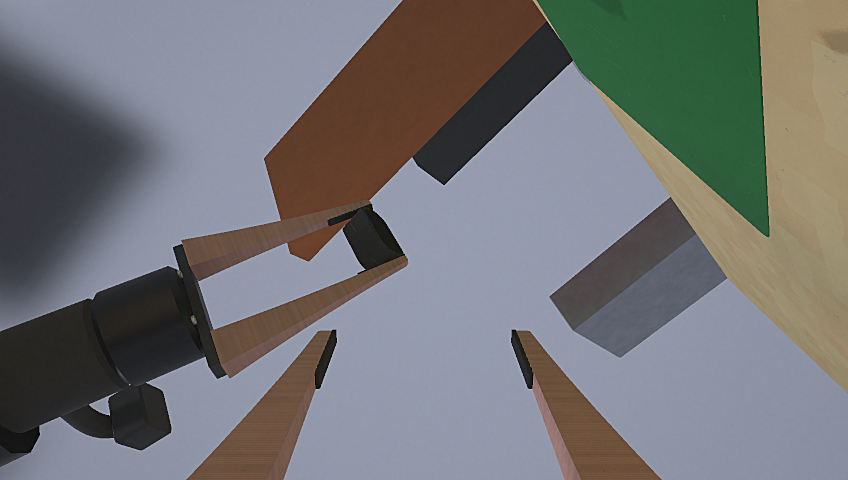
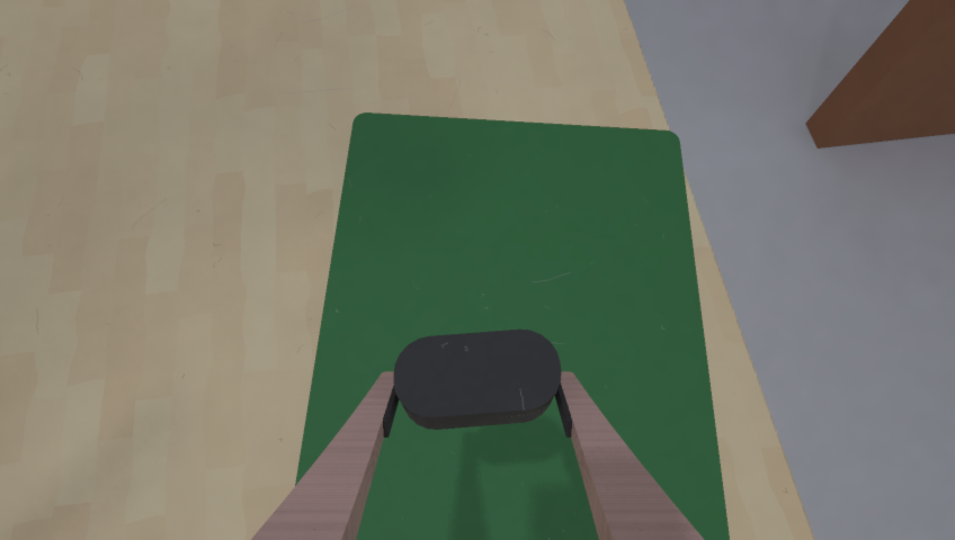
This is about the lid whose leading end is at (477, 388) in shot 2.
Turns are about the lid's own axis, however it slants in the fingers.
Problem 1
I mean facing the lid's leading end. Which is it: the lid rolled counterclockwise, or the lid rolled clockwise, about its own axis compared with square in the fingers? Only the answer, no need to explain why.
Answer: Clockwise

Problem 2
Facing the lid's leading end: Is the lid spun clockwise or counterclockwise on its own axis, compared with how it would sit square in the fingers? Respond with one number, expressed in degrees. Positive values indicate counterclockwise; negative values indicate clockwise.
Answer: -5

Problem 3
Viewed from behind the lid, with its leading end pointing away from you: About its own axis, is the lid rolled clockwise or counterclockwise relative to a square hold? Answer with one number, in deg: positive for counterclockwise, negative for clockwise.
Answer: +5

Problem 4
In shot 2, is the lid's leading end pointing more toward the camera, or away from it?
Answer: Away
